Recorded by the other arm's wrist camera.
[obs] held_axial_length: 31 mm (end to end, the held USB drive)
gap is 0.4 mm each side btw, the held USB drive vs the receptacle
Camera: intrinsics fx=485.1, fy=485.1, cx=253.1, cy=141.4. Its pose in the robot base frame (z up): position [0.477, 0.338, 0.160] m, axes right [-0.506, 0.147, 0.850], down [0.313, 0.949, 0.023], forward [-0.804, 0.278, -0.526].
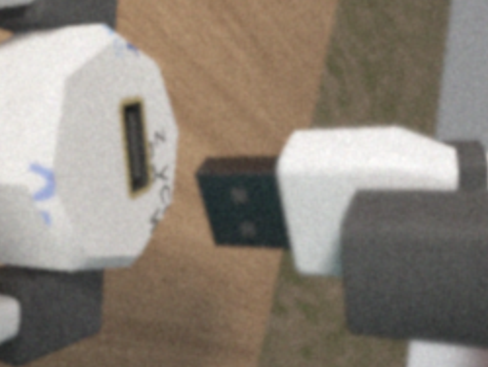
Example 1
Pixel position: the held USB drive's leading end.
(209, 202)

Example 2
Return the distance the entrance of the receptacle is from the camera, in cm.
7.2 cm

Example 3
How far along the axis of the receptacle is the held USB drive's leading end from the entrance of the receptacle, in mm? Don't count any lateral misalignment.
12 mm

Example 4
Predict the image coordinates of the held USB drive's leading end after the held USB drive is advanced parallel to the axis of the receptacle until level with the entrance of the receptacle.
(135, 198)

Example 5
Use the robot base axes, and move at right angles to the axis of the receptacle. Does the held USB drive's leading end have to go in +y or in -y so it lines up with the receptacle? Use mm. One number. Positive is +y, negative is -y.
-7

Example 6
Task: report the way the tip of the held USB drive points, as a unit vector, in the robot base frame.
[0.21, -0.01, -0.98]

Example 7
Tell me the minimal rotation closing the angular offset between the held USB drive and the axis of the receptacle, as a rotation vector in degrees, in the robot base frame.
[-2, -2, 0]

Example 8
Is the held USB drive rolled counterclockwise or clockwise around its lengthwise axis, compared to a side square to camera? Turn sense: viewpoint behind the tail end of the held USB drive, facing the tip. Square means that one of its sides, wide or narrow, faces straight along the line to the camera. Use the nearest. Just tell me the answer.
counterclockwise

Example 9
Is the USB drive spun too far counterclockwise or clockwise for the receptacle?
Counterclockwise

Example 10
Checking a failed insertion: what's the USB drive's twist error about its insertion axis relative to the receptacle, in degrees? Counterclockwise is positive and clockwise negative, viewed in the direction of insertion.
17.4°

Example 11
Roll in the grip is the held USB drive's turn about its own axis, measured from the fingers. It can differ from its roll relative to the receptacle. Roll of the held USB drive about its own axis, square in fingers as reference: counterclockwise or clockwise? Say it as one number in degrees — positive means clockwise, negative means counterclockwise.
-15.3

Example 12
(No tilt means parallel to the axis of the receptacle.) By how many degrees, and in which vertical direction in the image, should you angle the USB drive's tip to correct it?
1.6° up

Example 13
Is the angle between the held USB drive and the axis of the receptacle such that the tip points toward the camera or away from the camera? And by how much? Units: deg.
away, 2.3°

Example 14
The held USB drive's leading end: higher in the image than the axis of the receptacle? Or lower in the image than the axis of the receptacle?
lower

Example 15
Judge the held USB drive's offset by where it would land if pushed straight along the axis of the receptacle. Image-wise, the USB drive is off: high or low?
Low
